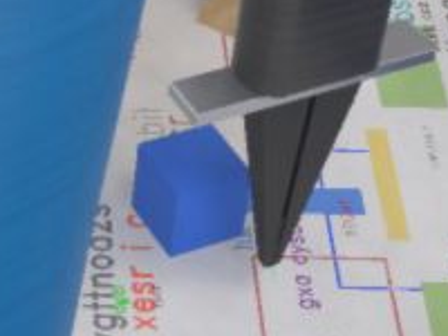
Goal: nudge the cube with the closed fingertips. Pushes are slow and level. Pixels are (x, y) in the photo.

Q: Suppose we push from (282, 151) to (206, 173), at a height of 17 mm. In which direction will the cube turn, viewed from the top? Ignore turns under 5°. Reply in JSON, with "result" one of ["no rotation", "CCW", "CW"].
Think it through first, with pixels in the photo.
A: In the photo, it goes mostly left.
The center of mass is at (190, 190).
The push's line passes above the center of mass.
Pushing left, above the center of mass, turns it counterclockwise.
Answer: {"result": "CCW"}
